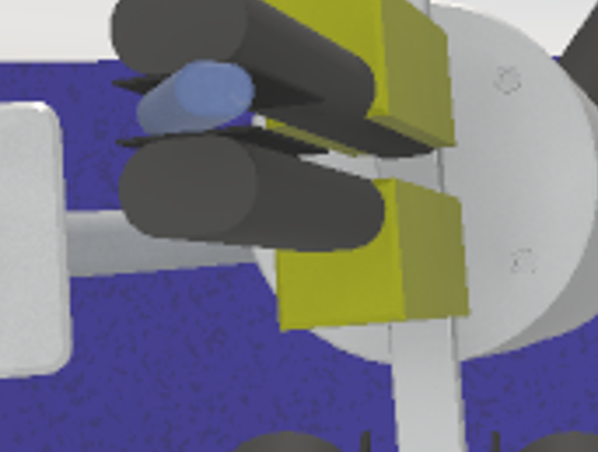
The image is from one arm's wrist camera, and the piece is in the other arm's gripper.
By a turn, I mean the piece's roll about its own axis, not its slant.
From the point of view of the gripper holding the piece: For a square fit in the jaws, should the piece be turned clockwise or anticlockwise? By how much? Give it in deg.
6 degrees clockwise

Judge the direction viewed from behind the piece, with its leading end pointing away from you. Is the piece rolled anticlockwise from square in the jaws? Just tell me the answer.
yes
